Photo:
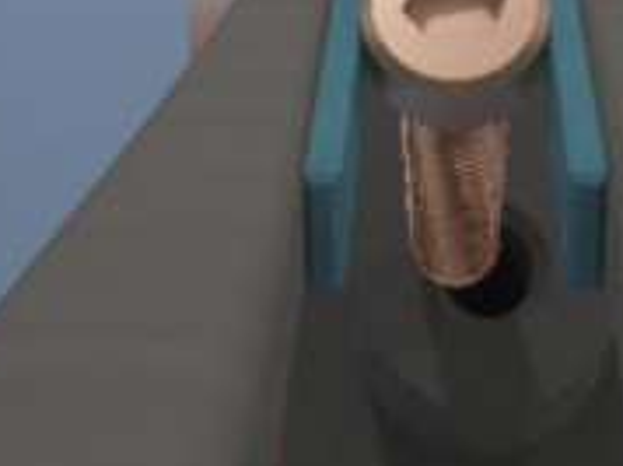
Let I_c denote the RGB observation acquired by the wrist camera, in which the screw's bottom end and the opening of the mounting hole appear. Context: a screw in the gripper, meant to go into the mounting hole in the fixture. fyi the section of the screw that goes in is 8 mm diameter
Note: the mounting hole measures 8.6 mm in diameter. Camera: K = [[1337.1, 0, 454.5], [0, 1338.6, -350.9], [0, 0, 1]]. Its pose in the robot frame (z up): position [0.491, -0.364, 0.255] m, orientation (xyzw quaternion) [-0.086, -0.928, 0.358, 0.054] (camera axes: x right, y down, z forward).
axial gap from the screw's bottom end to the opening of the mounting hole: 3.2 mm
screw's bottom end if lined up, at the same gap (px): (490, 251)
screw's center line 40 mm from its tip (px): (454, 34)
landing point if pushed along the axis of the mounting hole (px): (453, 253)

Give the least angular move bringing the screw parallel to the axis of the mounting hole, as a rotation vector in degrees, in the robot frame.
[-1, -2, 0]

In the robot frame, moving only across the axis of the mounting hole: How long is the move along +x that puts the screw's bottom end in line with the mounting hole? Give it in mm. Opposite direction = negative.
-2.9
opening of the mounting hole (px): (488, 263)

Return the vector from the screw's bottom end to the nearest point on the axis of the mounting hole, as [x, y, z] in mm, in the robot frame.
[-2.9, 1.4, 0.0]
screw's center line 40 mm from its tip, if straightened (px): (477, 35)
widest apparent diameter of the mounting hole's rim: 99 px
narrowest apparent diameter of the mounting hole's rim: 93 px
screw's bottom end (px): (454, 241)

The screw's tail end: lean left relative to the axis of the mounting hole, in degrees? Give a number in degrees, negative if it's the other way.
2
